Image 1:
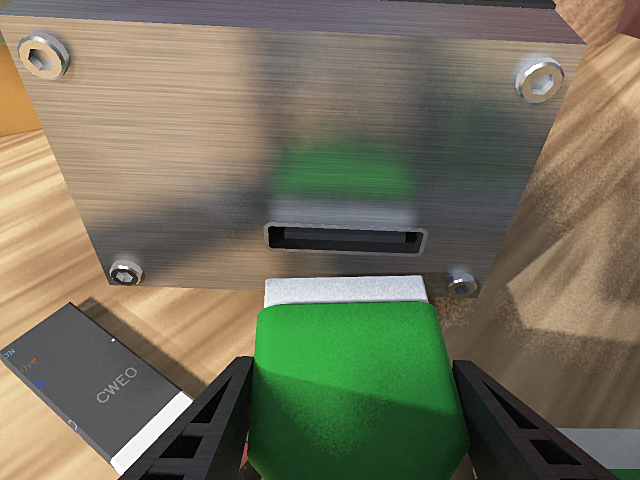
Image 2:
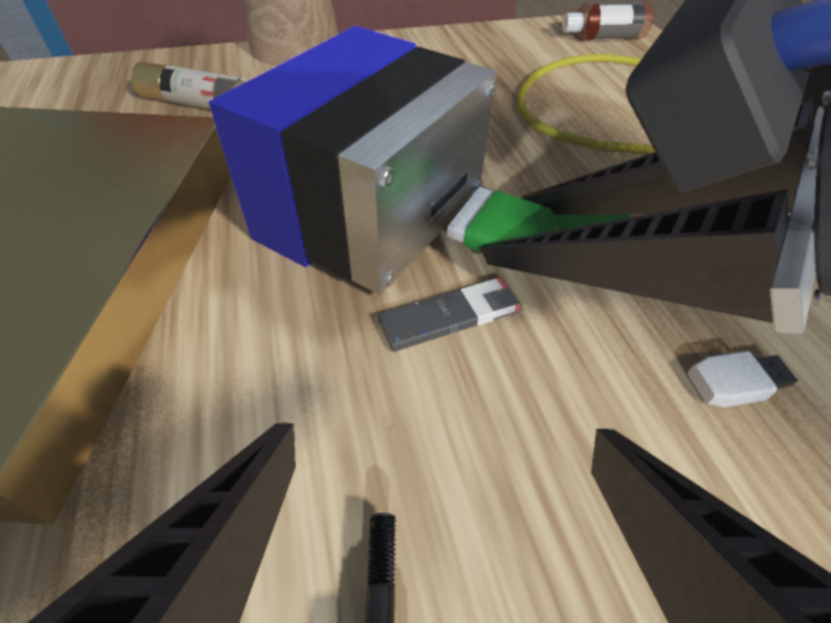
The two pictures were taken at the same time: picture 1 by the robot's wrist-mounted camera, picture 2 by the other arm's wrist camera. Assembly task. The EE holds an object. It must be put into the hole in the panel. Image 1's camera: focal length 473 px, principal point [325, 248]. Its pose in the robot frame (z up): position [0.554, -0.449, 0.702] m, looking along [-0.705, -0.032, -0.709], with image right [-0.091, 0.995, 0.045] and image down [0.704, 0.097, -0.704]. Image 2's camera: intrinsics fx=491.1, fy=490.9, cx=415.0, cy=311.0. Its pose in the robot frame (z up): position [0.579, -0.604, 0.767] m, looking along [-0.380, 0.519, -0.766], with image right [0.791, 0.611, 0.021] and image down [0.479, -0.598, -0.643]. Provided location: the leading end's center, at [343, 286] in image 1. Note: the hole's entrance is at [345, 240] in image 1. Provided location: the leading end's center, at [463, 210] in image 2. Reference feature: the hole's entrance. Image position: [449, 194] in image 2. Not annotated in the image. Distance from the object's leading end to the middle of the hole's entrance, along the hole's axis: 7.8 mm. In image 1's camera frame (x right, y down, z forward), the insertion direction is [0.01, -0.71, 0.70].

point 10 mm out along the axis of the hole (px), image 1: [346, 275]
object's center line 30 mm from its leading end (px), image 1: [356, 426]
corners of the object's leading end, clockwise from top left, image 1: [265, 277], [422, 274], [418, 293], [267, 297]
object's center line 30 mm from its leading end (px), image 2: [525, 234]
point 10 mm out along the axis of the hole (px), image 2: [469, 202]
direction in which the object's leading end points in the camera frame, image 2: [-0.87, -0.40, 0.30]
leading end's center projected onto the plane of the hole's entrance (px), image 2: [448, 204]
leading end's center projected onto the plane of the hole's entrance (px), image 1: [343, 259]

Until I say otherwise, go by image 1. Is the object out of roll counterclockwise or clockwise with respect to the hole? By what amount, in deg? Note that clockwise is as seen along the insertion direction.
counterclockwise, 2°

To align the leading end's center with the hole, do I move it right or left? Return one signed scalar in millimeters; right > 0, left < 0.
0.5

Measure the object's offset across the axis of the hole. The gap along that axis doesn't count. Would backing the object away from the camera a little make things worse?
Yes

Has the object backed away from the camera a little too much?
Yes

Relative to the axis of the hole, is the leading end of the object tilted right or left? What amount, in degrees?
left, 3°

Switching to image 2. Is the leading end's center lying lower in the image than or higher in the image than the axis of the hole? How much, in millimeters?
lower, 4.4 mm

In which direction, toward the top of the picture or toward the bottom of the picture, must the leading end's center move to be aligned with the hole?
up

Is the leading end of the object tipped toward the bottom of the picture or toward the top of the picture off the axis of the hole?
down

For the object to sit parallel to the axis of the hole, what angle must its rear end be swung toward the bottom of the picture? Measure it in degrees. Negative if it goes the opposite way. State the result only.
2
